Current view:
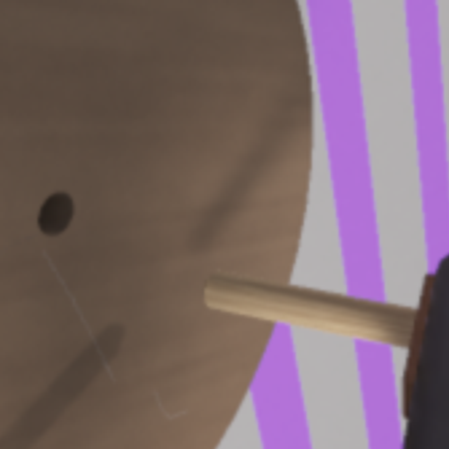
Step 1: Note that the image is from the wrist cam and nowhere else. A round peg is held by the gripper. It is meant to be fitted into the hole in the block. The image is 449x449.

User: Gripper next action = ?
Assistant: Tilt the round peg's tail end 5° down in the image and 3° away from the camera, pivoting on its tip. Move the round peg 3.5 mm up in the image and 26.1 mm toward the camera. Then push it straight in.
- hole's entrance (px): [56, 214]
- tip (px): [211, 288]
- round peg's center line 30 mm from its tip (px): [388, 323]
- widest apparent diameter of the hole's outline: 47 px
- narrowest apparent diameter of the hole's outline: 33 px
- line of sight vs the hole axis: 47°
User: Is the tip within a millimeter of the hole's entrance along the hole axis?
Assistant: no
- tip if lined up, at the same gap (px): [103, 228]
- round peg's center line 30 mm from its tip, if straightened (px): [388, 342]
